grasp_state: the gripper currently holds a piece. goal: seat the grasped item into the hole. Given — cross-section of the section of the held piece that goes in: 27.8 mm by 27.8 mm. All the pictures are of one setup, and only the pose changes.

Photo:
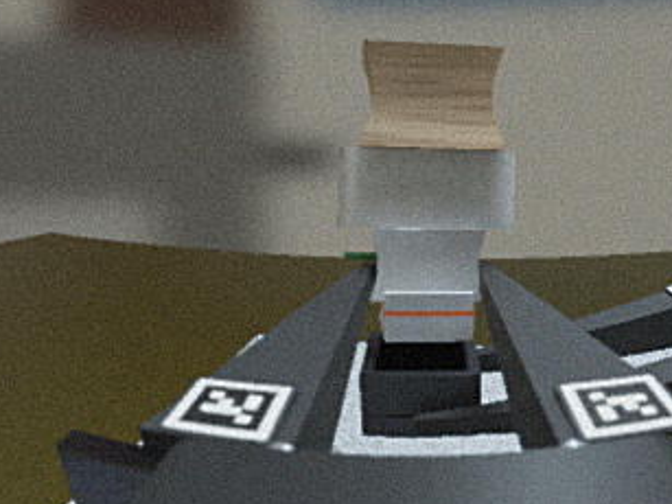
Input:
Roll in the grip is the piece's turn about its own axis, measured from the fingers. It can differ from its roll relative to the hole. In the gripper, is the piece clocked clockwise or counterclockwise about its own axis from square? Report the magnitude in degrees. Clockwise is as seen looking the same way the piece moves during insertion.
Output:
Counterclockwise, 6.8°

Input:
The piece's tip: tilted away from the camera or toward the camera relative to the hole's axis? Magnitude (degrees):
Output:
Toward, 7.7°

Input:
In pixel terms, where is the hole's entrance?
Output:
(420, 352)

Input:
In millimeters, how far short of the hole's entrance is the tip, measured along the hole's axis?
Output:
7 mm

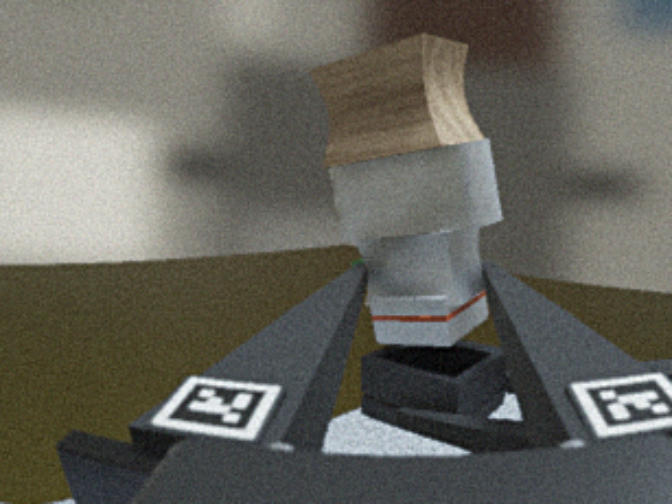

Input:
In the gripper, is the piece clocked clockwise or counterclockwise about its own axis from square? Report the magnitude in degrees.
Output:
Clockwise, 31.0°

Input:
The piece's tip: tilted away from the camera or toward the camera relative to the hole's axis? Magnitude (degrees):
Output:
Toward, 1.4°

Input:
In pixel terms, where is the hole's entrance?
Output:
(437, 354)

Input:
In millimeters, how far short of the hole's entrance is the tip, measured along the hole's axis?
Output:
9 mm

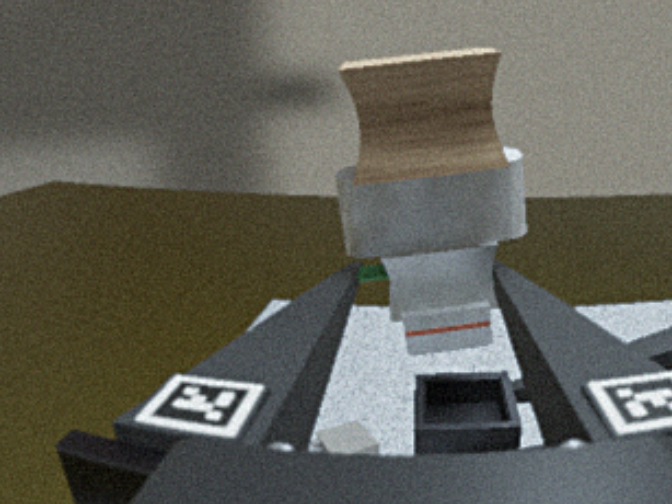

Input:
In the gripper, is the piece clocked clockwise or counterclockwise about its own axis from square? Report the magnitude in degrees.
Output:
Counterclockwise, 4.1°

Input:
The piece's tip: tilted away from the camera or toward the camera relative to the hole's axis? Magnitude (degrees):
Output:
Away, 4.0°

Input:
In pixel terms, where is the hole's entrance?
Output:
(464, 398)

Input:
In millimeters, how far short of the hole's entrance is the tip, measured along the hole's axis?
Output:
30 mm

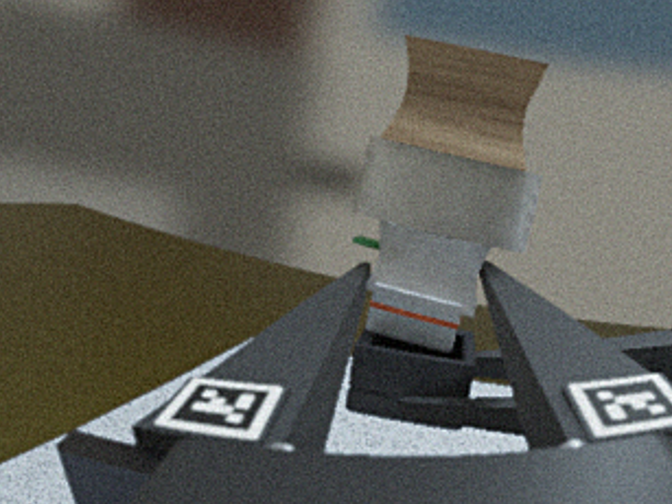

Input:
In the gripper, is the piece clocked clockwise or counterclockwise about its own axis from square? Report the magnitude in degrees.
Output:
Clockwise, 8.1°

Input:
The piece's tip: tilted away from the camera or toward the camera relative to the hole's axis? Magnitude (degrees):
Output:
0.0°

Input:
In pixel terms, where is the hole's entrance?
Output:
(419, 338)

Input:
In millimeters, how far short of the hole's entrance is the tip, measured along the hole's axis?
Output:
2 mm
